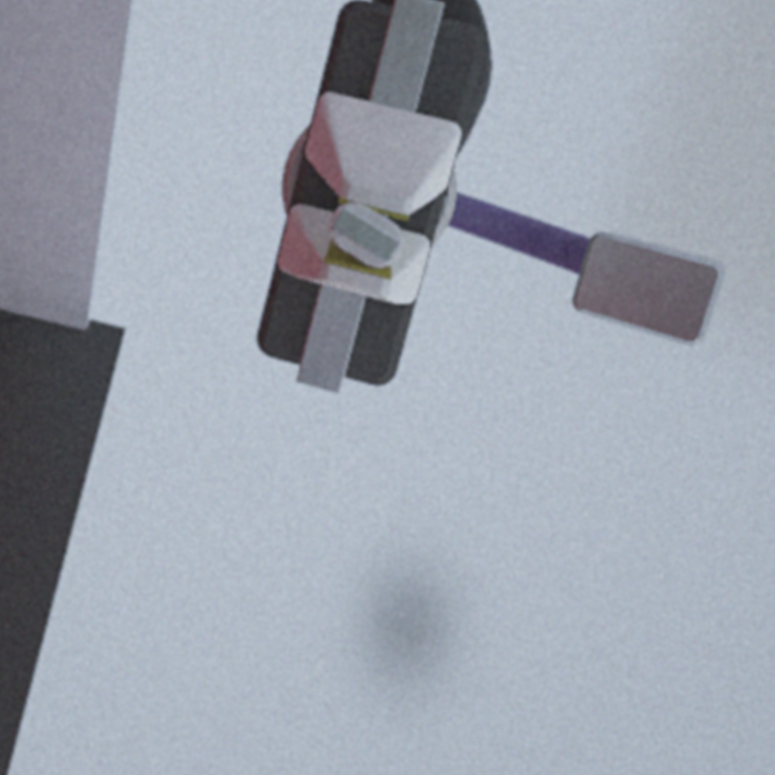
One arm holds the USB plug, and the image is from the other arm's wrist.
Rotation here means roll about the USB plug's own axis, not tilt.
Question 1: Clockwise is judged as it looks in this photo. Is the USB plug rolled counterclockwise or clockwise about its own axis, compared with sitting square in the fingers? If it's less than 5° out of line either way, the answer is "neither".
clockwise
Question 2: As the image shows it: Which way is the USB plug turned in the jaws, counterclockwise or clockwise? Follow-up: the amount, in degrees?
clockwise, 17°
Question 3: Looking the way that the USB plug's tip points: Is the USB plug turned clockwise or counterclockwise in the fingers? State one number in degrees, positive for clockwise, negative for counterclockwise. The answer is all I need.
-17
